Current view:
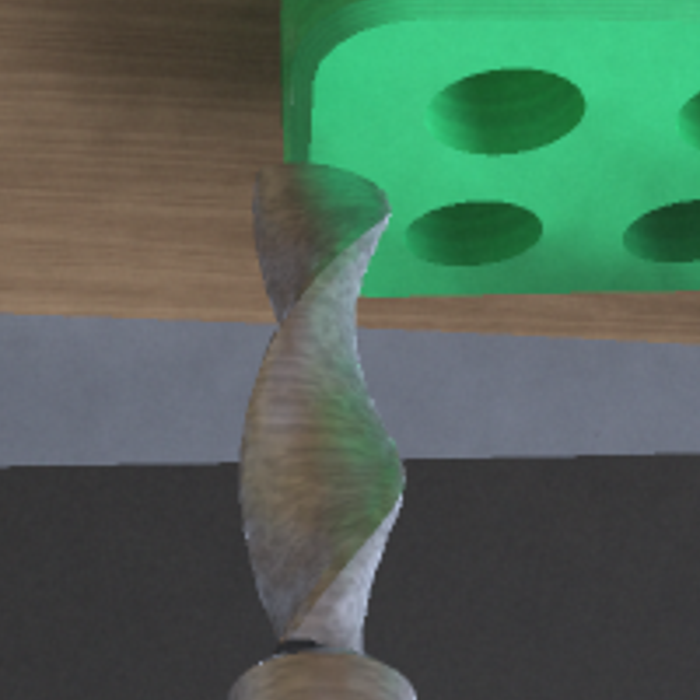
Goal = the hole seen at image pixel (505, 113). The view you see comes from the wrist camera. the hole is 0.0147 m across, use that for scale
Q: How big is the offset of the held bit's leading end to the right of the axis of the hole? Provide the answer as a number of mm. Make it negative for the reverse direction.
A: -17.1
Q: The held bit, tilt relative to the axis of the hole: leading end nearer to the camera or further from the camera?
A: Further
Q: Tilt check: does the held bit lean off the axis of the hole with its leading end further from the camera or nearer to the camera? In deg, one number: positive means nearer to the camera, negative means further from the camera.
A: -22
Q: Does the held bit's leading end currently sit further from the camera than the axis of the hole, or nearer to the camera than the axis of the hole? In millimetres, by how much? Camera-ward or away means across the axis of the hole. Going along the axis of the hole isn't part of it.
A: Further, 2.8 mm
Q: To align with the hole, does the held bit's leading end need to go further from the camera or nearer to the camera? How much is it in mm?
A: Nearer, 2.8 mm
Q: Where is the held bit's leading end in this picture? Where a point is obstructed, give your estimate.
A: (322, 188)
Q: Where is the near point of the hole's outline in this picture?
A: (506, 68)
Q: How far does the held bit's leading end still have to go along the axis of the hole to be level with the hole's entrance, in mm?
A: 4.7 mm
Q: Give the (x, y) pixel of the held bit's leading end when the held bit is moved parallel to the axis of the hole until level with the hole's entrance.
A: (319, 145)
